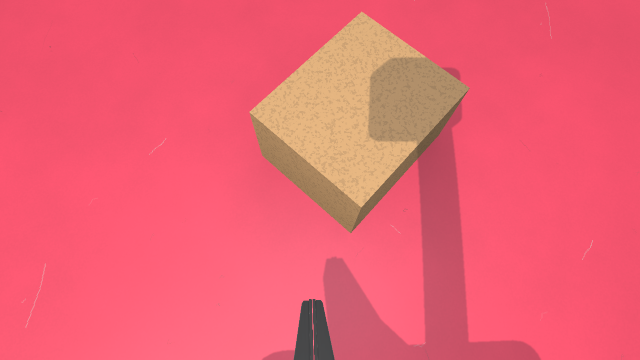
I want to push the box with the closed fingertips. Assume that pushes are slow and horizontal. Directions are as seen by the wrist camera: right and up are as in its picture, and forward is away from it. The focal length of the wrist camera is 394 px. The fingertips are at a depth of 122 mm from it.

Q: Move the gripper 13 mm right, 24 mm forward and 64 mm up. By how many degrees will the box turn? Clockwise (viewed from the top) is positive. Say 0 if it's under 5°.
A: 0

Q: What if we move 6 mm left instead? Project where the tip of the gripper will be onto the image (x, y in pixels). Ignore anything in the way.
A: [294, 306]

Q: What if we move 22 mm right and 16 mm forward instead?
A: [375, 292]

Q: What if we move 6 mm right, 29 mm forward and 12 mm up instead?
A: [328, 252]

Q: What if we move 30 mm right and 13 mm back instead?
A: [419, 321]
